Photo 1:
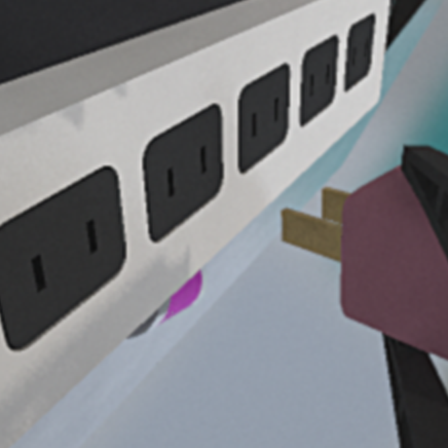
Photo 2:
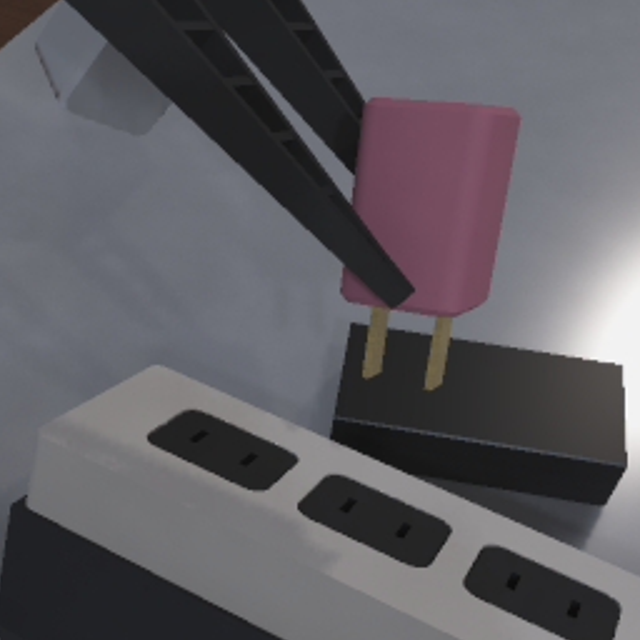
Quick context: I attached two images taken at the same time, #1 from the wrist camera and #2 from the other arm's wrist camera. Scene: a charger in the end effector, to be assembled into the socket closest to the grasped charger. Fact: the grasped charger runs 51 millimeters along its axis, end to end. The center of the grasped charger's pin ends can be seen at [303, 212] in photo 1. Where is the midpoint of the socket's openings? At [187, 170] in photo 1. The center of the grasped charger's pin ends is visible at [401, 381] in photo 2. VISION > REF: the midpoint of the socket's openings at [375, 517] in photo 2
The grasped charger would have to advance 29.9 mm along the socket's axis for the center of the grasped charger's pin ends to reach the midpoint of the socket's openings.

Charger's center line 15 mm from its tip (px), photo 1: [372, 234]
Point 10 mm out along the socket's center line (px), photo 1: [226, 181]
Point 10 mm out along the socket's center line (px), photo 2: [391, 477]
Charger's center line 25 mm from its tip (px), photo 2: [421, 251]
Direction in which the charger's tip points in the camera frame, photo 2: [-0.07, 0.92, 0.39]
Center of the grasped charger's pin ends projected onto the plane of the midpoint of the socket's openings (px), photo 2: [355, 507]
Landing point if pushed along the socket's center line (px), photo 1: [174, 178]
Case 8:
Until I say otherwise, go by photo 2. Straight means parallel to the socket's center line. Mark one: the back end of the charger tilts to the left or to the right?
left
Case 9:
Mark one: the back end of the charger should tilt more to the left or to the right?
right
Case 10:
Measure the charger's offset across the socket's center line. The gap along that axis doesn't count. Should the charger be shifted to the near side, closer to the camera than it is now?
Yes
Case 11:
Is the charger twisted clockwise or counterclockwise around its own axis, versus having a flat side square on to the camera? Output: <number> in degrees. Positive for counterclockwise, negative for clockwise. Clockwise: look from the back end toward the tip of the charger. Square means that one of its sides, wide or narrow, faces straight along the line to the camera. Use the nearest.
-17
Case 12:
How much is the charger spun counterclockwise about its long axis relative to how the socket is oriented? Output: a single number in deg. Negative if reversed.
-4
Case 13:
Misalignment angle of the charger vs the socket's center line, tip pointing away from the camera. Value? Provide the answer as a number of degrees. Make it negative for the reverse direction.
-7
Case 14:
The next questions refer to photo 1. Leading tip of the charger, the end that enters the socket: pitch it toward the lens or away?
Toward the lens
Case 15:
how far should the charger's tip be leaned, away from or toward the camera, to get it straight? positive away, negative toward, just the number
-13°
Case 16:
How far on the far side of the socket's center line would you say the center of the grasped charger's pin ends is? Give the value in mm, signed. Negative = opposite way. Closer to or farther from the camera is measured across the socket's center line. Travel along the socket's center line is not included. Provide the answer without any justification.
-4.5
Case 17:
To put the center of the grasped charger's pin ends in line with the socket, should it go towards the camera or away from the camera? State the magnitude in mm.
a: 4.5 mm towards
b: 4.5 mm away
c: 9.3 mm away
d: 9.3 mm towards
b
